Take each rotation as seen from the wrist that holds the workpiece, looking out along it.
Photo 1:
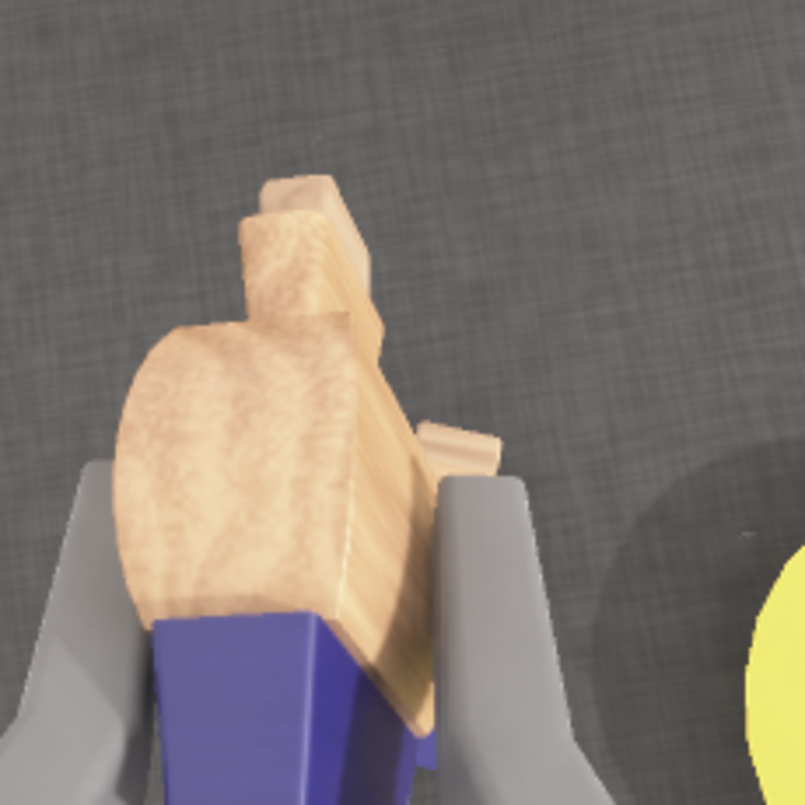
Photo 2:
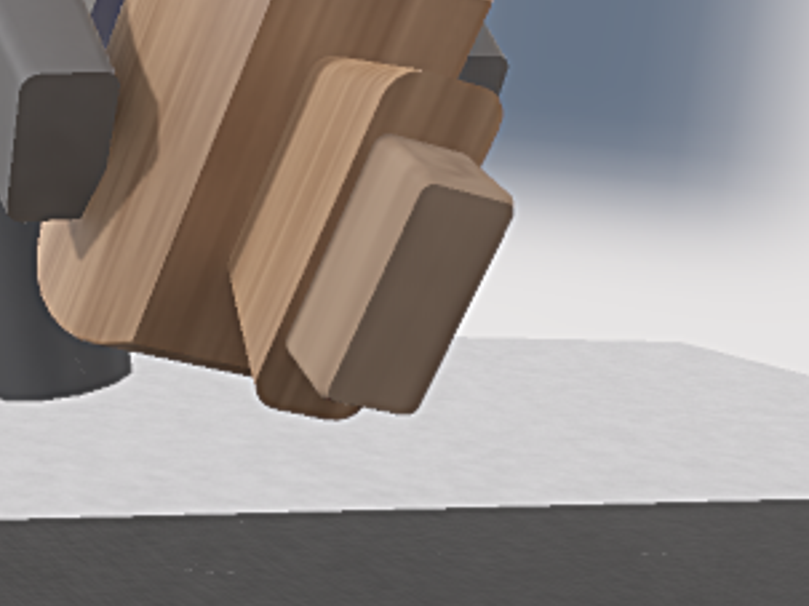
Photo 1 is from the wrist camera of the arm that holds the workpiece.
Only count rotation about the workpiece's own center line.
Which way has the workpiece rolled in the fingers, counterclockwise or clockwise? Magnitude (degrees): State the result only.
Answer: Counterclockwise, 17°

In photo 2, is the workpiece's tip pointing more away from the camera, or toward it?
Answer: Toward
